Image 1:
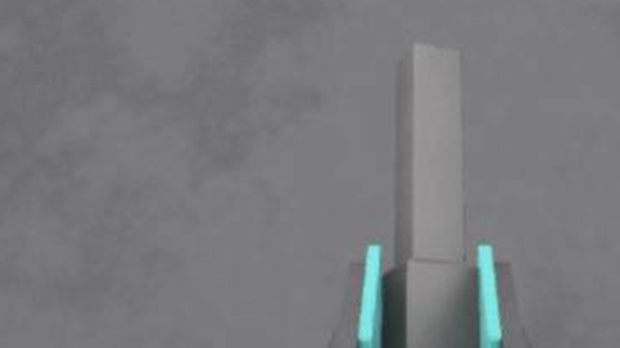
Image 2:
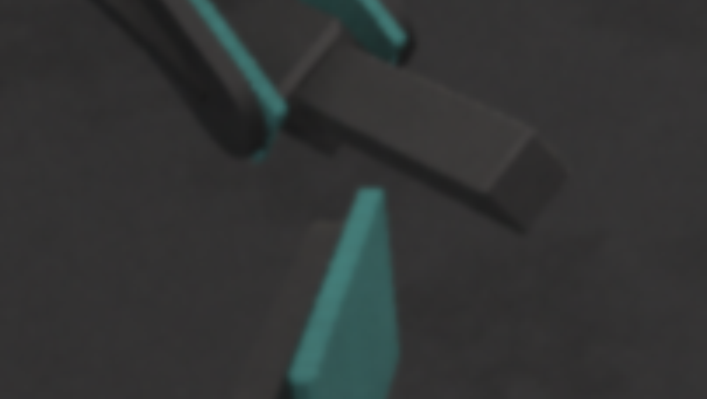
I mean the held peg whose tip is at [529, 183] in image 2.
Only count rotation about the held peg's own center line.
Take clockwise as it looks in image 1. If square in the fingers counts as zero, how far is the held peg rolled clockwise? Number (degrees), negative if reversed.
23.2
